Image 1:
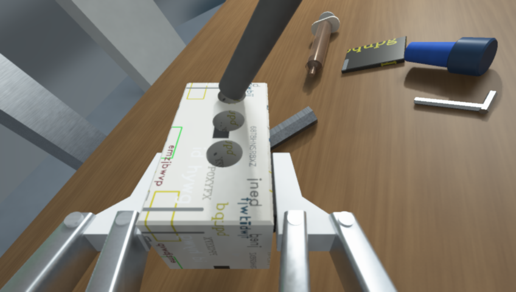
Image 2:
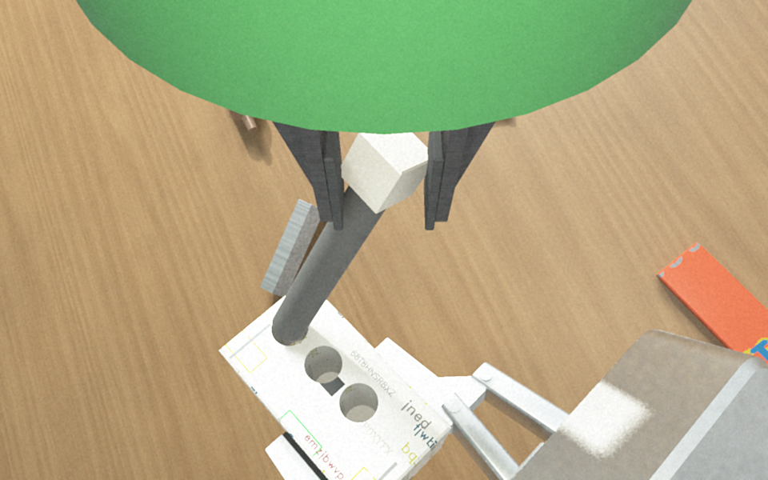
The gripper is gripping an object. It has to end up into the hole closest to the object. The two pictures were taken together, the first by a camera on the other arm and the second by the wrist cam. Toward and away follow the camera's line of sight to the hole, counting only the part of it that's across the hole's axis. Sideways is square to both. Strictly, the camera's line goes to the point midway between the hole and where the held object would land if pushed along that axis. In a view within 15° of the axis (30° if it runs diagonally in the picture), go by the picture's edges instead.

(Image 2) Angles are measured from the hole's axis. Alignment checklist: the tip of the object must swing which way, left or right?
right
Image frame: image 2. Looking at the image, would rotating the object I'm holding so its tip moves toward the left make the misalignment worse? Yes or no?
Yes
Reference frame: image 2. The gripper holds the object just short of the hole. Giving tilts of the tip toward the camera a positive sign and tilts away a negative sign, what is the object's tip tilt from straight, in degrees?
+2°
